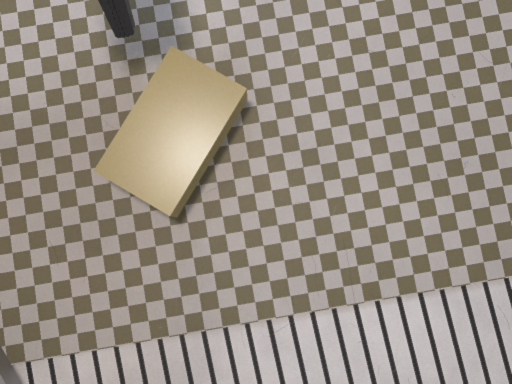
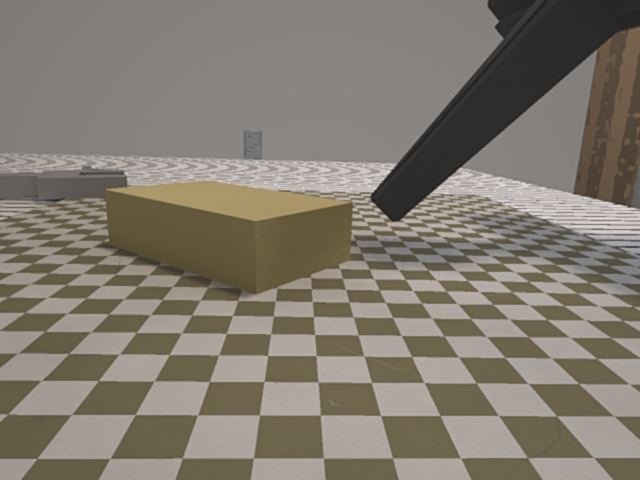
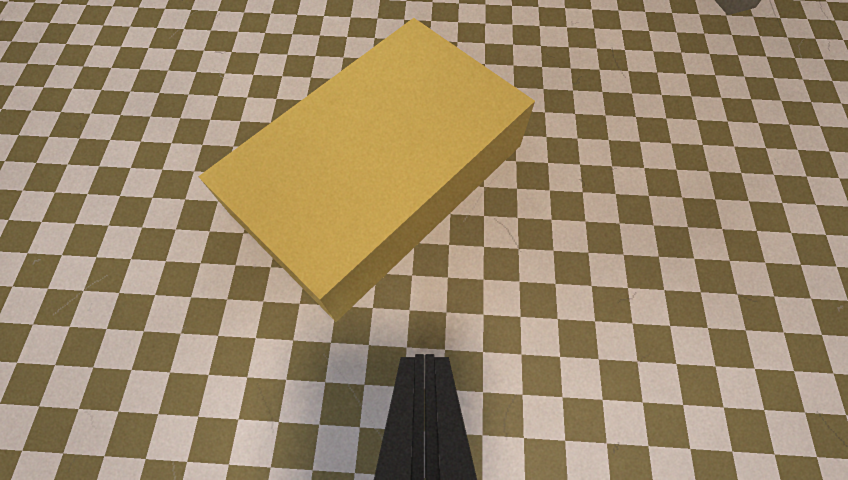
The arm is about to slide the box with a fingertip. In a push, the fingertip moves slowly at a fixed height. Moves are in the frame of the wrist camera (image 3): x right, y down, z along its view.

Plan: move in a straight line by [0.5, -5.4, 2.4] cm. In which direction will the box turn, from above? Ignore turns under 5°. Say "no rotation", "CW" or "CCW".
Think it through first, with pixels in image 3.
The push goes from [424, 378] to [442, 169].
In image 3, it goes mostly up.
The center of mass is at [377, 159]. Projected to the push's height, it's at [376, 152].
The push's line passes right of the center of mass.
Pushing up, right of the center of mass, turns it counterclockwise.
Answer: CCW

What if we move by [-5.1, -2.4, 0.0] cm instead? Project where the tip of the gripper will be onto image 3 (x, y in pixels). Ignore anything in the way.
[212, 279]
